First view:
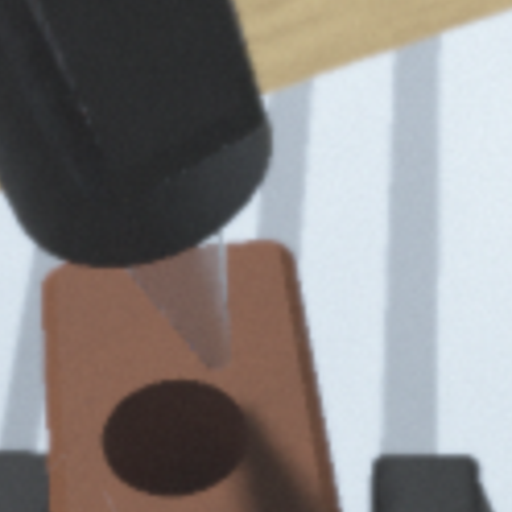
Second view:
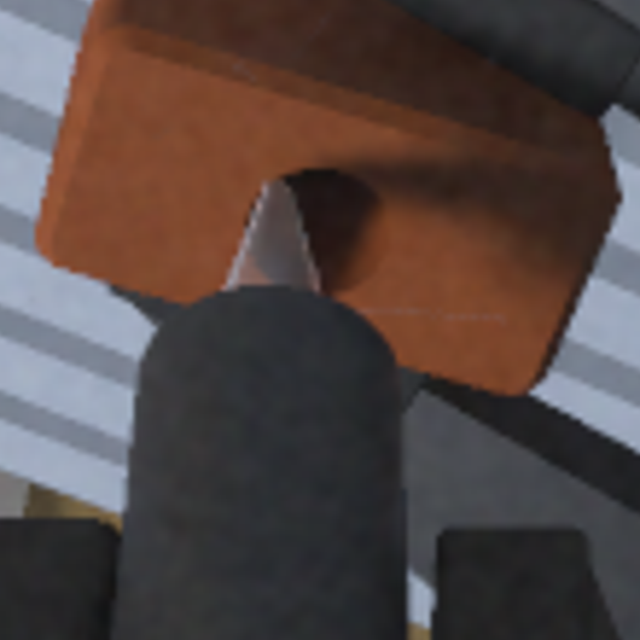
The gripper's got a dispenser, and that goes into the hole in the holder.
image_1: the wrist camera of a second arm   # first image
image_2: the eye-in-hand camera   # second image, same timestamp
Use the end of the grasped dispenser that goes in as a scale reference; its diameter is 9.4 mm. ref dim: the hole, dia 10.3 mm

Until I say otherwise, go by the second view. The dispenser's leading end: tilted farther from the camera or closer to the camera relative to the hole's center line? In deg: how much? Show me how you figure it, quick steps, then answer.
Leading end at [277, 191]
30 mm back along its center line: [265, 494]
If it were straight, that would be at [270, 422]
The difference has a component of 77.2 px farther from the camera
At about 14.55 px/mm, that's 77.2 / 14.55 = 5.3 mm
Its rear end leans asin(5.3 / 30) = 10° that way, so its leading end points closer to the camera
Answer: closer, 10°

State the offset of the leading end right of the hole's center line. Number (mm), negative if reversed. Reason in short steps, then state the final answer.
Leading end at [277, 191], hole at [317, 233]
Gap along the axis ≈ 2.8 mm
Pushed straight in, it lands at [277, 173]
Its miss has a component of 40.5 px left
Scale that way ≈ 14.25 px/mm
Offset = 40.5 / 14.25 = 2.8 mm
Answer: -2.8

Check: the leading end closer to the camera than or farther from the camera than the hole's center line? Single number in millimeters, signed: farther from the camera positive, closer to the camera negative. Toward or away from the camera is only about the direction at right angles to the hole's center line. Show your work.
The second view: leading end at [277, 191], hole at [317, 233]
The first view: leading end at [217, 359], hole at [175, 436]
Let g be the gap along the axis, d the offset away from the second view's camera, and s the offset to the right in the second view
s ≈ -2.8 mm
In the second view it looks -2.9 mm out along the axis: 0.46 g + 0.89 d + 0.02 s = -2.9
In the first view it looks 4.9 mm out along the axis: 0.61 g - 0.21 d - 0.76 s = 4.9
Solving: g = 2.9 mm, d = -4.7 mm
Answer: -4.7
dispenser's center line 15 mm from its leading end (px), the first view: [162, 220]
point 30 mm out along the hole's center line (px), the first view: [130, 109]
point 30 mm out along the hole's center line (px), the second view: [319, 464]
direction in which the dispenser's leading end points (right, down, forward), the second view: [-0.06, -0.63, 0.78]
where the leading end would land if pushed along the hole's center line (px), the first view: [220, 384]

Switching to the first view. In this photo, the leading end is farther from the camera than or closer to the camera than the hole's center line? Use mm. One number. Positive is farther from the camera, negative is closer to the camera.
4.1
